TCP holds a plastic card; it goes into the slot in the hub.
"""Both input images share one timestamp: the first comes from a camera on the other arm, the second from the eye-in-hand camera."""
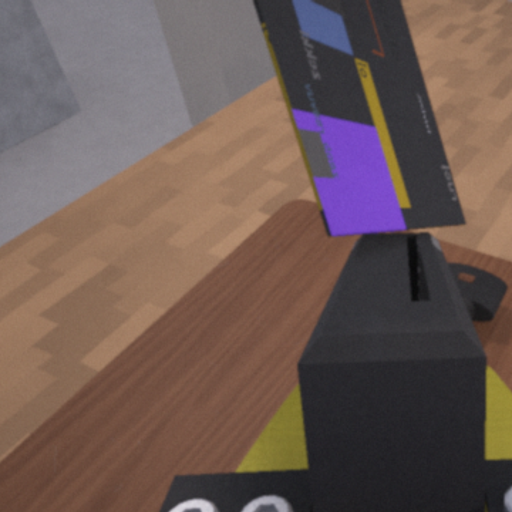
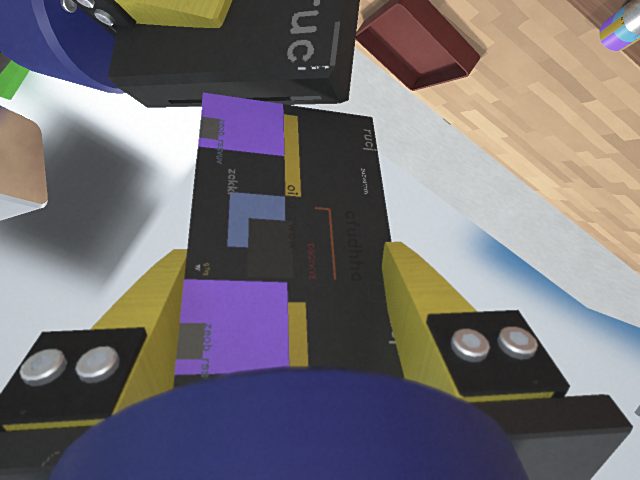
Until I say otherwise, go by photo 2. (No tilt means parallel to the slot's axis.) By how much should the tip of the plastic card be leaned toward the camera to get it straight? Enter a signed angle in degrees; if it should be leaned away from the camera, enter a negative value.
20°
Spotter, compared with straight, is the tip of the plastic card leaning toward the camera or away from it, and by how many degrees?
Away from the camera, 20°
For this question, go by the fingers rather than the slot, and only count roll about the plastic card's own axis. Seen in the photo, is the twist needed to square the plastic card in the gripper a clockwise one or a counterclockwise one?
It's a counterclockwise twist.
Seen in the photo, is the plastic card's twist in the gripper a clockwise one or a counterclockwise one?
It's a clockwise twist.
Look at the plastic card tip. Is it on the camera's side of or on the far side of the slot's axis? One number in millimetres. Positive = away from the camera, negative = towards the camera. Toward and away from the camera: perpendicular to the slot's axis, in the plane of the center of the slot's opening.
-8.6
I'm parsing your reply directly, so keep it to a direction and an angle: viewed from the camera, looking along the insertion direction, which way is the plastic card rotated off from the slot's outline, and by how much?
clockwise 29°
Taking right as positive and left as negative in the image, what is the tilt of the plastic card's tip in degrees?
-6°
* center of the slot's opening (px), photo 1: (415, 259)
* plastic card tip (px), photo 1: (411, 229)
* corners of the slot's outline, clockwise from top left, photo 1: (406, 235), (417, 235), (430, 300), (411, 301)
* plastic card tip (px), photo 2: (292, 105)
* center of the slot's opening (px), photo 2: (240, 100)
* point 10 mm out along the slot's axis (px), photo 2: (236, 128)
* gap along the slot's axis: 2.6 mm
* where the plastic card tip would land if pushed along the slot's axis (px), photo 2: (293, 98)
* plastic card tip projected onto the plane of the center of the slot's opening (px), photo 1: (412, 242)
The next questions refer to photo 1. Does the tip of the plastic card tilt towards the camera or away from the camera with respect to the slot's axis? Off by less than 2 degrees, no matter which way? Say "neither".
towards
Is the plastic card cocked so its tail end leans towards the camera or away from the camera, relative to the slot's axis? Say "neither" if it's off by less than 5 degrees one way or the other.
away
